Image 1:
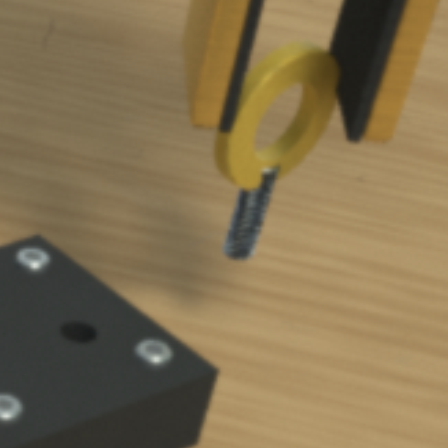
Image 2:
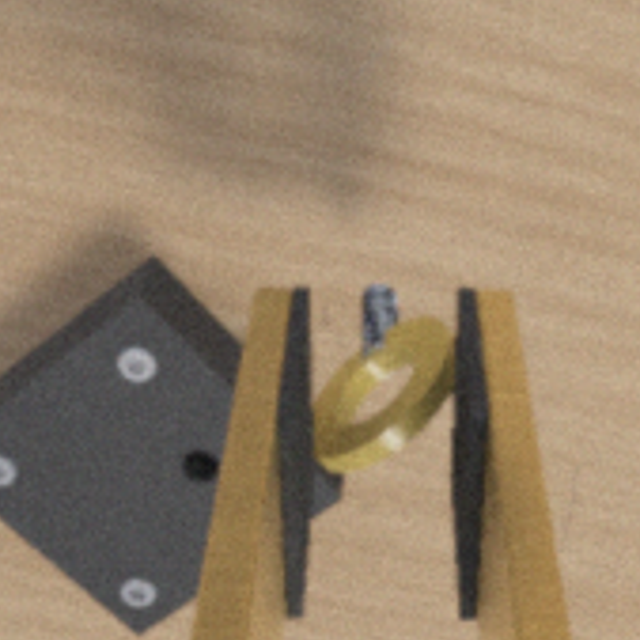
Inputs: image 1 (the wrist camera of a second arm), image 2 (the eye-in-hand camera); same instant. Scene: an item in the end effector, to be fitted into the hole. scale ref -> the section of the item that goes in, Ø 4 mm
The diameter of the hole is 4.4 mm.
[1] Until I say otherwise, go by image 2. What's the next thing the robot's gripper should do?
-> Tilt the item's back end 2° nearer to the camera, pivoting on its tip. Shift the item 17.6 mm to the left and 23.6 mm further from the camera. Then slide it straight in.

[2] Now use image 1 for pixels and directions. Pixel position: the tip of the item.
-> (237, 252)

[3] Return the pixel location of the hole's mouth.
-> (78, 332)

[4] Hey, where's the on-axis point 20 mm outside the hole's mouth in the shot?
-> (110, 174)

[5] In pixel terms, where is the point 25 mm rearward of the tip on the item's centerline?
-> (294, 63)

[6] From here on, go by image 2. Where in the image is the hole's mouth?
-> (200, 466)

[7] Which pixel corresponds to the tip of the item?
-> (379, 298)

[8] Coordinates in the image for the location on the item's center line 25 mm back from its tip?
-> (384, 434)

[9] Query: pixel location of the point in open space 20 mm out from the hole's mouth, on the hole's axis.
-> (178, 578)

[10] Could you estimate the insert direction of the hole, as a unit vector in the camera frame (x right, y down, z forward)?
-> [-0.01, -0.49, 0.87]

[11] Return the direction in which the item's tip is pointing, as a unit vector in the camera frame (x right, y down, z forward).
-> [-0.02, -0.52, 0.85]

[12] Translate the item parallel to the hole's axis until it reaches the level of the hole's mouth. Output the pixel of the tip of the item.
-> (379, 297)

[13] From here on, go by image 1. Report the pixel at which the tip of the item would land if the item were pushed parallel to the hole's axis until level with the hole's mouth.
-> (236, 254)
